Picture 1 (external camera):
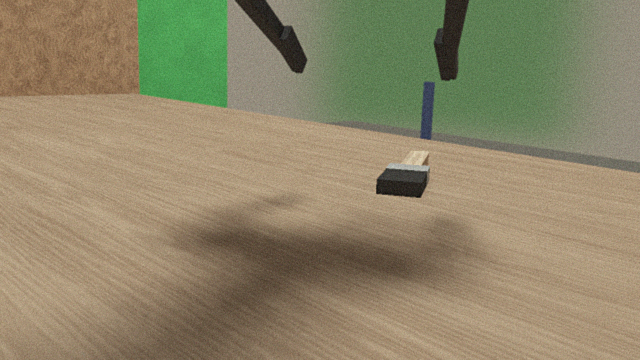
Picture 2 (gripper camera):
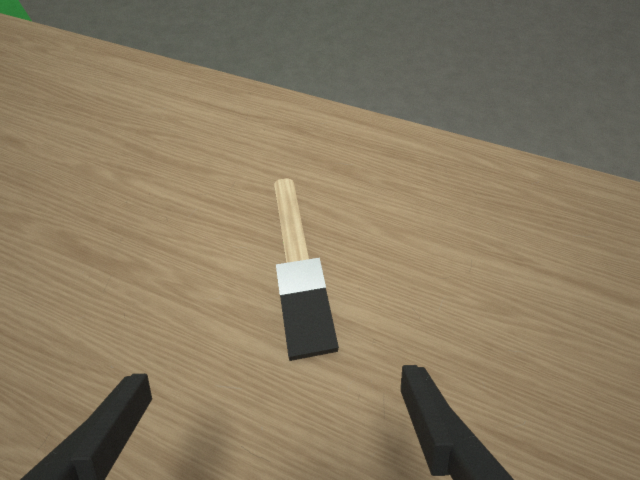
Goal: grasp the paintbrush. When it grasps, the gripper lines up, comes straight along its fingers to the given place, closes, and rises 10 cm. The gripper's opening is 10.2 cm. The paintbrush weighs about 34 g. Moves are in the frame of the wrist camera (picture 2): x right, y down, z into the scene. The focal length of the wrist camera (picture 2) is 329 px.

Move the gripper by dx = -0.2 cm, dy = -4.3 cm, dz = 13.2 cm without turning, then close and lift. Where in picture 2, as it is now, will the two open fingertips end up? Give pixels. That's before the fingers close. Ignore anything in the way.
(232, 259) and (358, 256)

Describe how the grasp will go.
It's held firmly, and lifts cleanly.
